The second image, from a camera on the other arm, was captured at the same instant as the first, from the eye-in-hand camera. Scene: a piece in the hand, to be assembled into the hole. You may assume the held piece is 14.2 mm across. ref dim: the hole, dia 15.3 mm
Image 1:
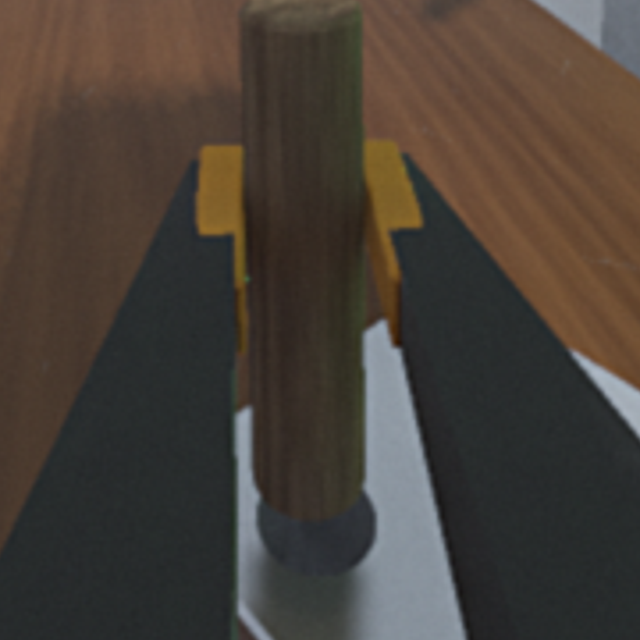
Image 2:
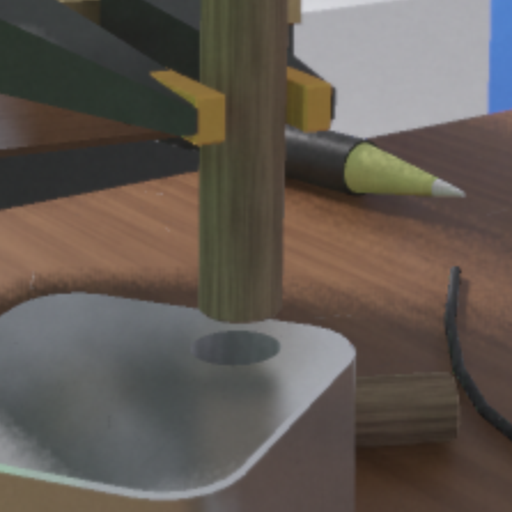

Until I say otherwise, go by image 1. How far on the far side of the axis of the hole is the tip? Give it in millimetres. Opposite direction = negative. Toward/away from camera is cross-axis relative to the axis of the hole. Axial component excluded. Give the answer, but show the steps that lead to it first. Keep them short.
Image 1: tip at (308, 474), hole at (316, 517)
Image 2: tip at (240, 310), hole at (235, 347)
Let g be the gap along the axis, d the offset away from image 1's camera, and s the offset to the right in image 1
s ≈ -1.0 mm
In image 1 it looks 4.2 mm out along the axis: 0.7 g + 0.72 d = 4.2
In image 2 it looks 6.2 mm out along the axis: 0.92 g - 0.36 d - 0.14 s = 6.2
Solving: g = 6.4 mm, d = -0.4 mm
So: -0.4

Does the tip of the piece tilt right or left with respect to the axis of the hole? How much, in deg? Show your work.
Tip at (308, 474)
50 mm back along its center line: (302, 93)
If it were straight, that would be at (312, 93)
The difference has a component of 10.1 px left
At about 8.6 px/mm, that's 10.1 / 8.6 = 1.2 mm
Its rear end leans asin(1.2 / 50) = 1° that way, so its tip points right
So: 1° right
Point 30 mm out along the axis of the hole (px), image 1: (318, 299)
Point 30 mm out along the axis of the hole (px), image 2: (234, 177)
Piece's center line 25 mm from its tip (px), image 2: (242, 167)
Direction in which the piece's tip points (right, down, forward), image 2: [-0.03, 0.98, 0.22]
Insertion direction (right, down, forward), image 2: [-0.01, 0.97, 0.23]
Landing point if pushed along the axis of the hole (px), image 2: (240, 345)
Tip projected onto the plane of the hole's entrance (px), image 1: (308, 519)
